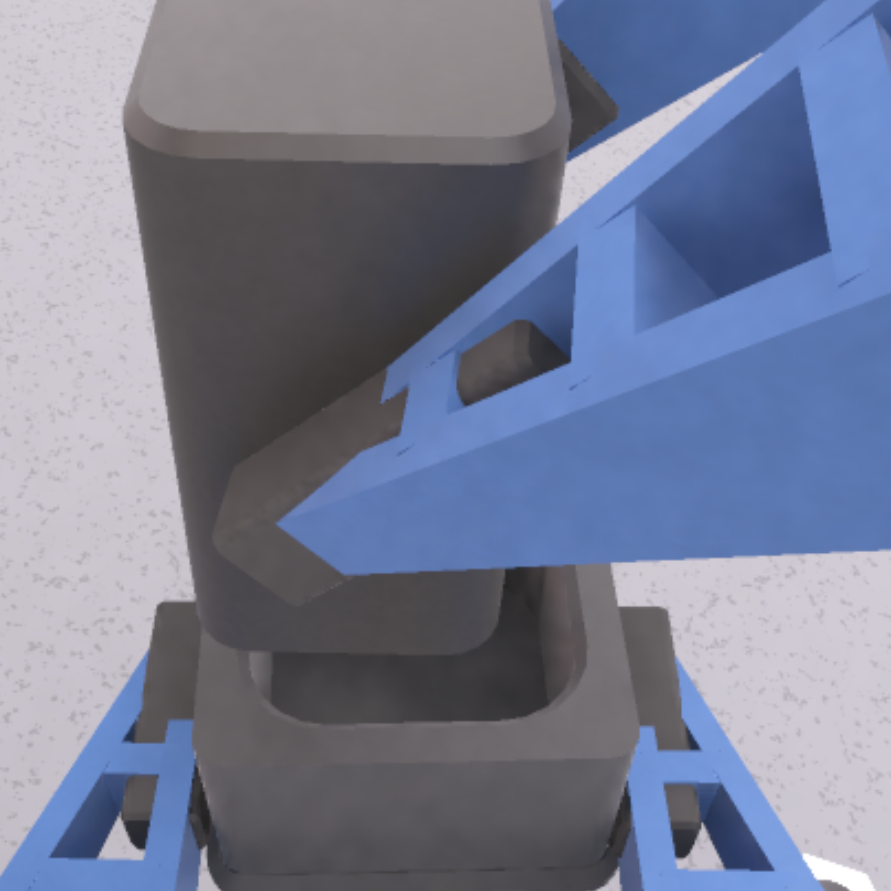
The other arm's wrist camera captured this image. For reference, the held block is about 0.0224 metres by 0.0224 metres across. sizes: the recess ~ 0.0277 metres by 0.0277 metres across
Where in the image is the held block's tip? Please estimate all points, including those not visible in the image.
(351, 542)
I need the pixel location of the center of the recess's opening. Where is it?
(409, 578)
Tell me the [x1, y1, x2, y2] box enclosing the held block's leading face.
[205, 447, 488, 653]
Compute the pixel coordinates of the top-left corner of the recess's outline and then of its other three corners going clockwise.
(259, 465), (548, 458), (586, 712), (243, 720)
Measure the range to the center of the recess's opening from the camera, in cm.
10.7 cm
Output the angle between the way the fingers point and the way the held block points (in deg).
44°
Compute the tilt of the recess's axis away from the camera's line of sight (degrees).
37°
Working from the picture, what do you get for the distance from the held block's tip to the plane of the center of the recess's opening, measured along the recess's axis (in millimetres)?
11.2 mm
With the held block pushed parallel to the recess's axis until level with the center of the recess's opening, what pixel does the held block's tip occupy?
(355, 623)
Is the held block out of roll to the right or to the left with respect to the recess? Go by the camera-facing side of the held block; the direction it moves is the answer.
left
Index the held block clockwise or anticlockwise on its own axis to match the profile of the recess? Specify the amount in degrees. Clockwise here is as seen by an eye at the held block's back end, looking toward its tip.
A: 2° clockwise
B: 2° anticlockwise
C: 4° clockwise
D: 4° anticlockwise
B
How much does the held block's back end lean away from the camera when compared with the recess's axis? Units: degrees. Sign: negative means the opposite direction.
2
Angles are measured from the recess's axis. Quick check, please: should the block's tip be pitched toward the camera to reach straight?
No
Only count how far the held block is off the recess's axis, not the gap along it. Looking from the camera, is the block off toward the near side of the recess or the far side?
Near side
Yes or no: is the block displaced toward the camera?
Yes
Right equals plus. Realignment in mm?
4.8 mm
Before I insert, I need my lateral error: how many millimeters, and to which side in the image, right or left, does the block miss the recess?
4.8 mm, left
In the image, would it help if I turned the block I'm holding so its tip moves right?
Yes
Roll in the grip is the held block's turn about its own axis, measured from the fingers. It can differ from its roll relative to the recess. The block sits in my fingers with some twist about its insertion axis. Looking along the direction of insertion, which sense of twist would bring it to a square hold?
Clockwise
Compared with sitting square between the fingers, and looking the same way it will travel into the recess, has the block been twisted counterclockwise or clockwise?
counterclockwise
